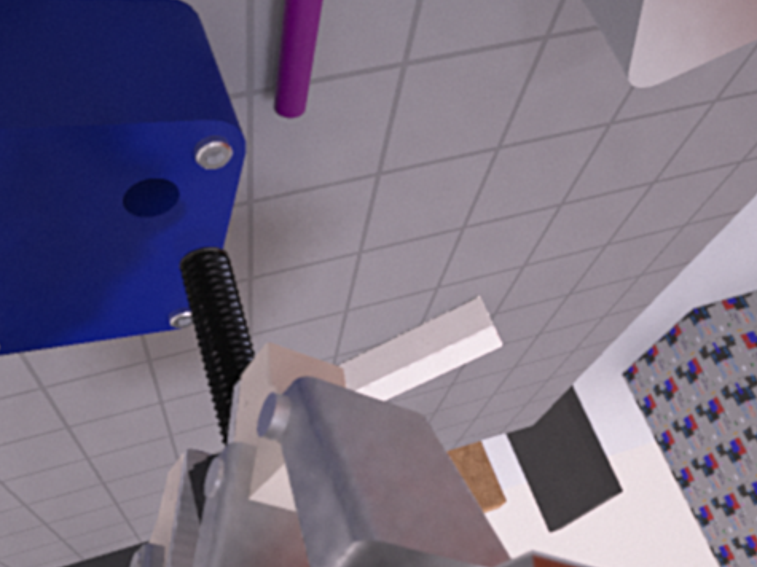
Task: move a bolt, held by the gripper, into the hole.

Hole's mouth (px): (151, 198)
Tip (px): (203, 259)
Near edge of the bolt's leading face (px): (200, 246)
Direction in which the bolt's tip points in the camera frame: [-0.26, -0.94, 0.24]
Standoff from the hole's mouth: 11 mm
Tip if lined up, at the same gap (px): (170, 258)
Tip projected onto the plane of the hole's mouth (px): (184, 201)

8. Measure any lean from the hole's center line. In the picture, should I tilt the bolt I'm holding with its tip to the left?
Yes

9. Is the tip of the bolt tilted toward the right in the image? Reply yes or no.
yes

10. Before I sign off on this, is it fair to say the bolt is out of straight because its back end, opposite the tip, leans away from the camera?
Yes

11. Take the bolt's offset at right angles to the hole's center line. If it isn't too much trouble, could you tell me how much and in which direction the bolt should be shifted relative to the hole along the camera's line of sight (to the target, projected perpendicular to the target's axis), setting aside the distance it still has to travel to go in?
3 mm toward the camera

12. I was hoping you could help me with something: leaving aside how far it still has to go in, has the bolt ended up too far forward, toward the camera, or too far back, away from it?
back
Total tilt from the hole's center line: 5°
